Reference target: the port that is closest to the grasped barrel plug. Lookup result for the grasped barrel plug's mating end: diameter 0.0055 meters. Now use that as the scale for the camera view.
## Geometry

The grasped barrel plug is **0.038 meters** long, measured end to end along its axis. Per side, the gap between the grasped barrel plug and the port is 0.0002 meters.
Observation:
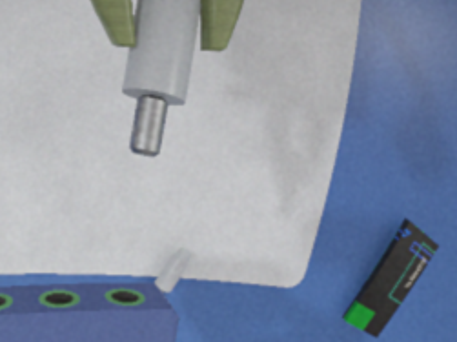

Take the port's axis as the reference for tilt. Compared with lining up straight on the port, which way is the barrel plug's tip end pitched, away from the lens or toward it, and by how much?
Toward the lens, 11°

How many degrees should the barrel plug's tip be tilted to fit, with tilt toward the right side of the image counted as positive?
7°

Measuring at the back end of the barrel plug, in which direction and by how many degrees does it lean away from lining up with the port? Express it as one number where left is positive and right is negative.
-7°

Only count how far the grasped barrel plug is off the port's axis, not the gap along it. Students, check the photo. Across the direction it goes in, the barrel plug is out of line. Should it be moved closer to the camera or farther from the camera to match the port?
Farther

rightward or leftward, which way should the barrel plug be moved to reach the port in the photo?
leftward

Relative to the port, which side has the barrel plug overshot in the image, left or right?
Right

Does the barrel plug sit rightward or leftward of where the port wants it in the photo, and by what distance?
Rightward, 2 mm
